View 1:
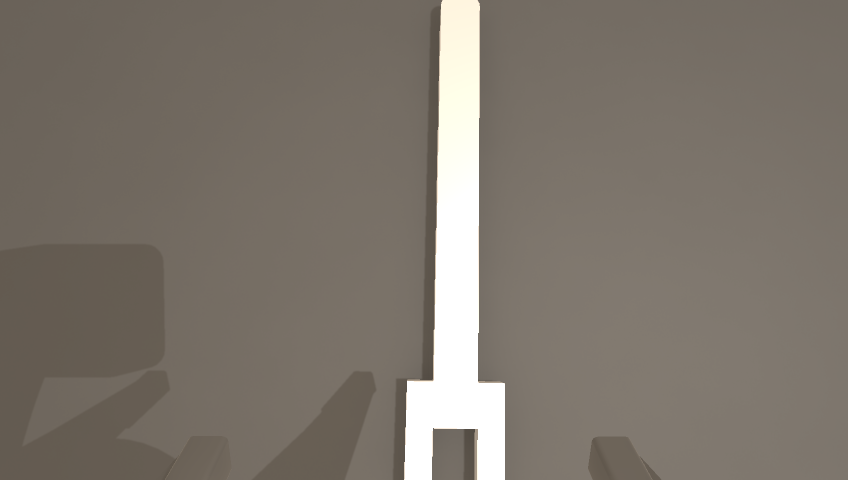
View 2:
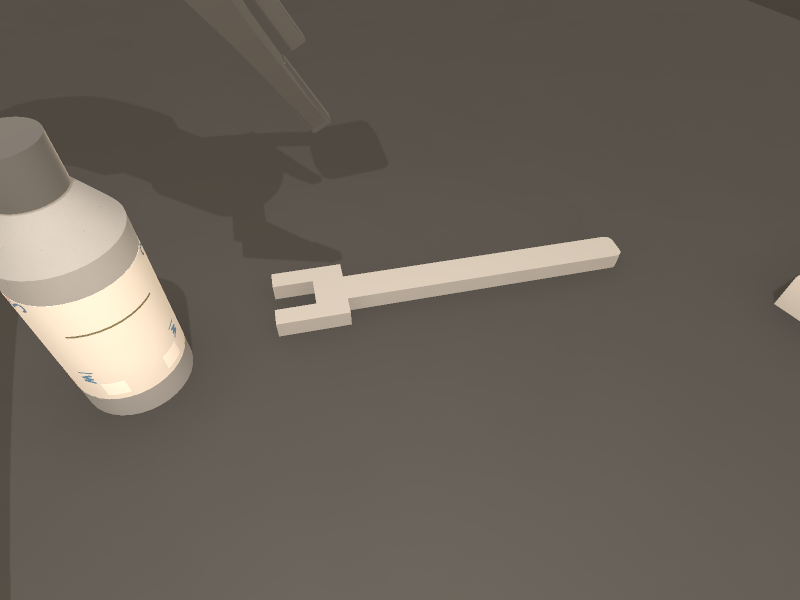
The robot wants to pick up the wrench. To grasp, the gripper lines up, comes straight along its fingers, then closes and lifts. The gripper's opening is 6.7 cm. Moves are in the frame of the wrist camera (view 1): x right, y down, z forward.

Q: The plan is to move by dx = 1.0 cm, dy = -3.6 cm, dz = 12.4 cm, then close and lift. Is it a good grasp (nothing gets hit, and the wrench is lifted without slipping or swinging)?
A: Yes.

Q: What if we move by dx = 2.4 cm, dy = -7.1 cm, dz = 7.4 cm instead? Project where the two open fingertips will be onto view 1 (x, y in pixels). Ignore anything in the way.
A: [387, 143] and [593, 146]

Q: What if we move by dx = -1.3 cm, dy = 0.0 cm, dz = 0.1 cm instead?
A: [163, 450] and [518, 450]
